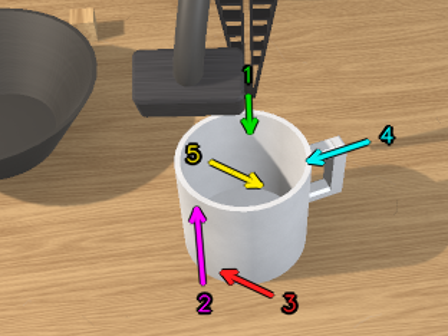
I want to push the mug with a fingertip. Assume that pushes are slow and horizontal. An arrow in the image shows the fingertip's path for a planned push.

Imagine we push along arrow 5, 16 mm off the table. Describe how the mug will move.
It slides, and turns clockwise by about 20° (seen from above).
